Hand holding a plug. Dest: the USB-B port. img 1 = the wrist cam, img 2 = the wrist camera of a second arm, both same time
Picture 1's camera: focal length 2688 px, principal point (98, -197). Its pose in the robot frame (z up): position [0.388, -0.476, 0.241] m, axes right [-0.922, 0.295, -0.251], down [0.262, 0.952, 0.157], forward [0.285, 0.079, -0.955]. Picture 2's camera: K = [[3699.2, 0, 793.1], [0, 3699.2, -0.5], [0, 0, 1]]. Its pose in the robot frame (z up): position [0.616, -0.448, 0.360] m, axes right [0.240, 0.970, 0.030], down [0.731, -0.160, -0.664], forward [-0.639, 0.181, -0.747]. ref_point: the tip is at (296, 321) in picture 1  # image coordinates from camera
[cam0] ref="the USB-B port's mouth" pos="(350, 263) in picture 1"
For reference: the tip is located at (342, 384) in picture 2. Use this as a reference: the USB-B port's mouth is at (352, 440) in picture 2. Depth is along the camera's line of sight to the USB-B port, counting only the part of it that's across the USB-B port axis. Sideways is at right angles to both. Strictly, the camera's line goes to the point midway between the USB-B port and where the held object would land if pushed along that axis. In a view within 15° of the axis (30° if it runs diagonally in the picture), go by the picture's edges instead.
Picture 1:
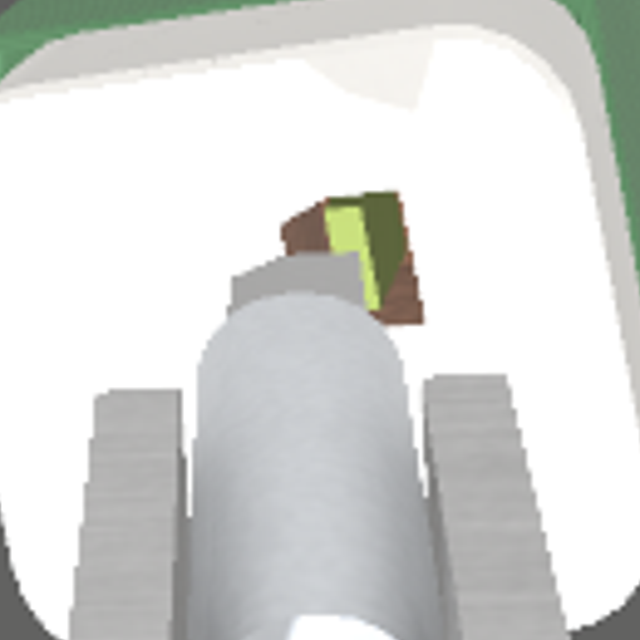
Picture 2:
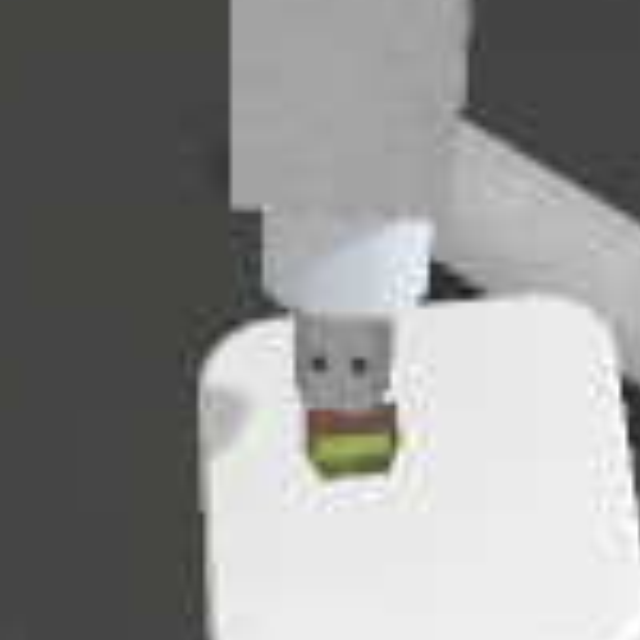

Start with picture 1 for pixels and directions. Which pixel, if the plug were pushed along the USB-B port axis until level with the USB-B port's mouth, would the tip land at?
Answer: (328, 261)
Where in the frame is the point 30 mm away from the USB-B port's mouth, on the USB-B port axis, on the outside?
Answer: (249, 463)
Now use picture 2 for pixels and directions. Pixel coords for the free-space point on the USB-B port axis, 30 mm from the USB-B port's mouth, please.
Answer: (330, 230)
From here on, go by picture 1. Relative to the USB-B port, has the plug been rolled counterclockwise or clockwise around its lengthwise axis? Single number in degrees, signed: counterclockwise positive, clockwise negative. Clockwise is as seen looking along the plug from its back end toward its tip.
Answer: -8
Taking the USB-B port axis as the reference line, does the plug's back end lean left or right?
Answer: Right
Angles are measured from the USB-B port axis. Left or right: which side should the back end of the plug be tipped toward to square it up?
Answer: Left
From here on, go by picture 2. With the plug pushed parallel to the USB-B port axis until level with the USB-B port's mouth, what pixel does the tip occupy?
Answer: (349, 453)
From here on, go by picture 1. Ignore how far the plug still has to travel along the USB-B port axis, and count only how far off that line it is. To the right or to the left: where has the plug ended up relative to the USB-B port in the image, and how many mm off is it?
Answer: To the left, 1.2 mm
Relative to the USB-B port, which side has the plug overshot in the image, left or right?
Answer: Left
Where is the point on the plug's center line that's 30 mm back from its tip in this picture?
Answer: (312, 592)
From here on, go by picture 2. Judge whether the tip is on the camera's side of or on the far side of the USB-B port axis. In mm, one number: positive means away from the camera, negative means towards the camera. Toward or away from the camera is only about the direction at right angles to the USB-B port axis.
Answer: -1.2
